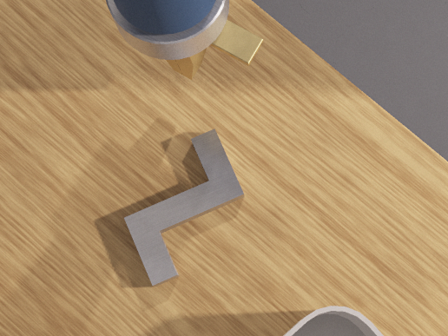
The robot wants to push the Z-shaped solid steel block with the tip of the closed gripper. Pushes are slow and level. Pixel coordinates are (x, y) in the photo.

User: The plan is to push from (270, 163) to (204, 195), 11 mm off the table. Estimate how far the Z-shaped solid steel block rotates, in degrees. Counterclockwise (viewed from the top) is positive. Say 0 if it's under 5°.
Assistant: 0

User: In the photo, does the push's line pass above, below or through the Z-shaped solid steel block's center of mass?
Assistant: Through it

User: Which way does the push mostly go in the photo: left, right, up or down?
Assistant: left
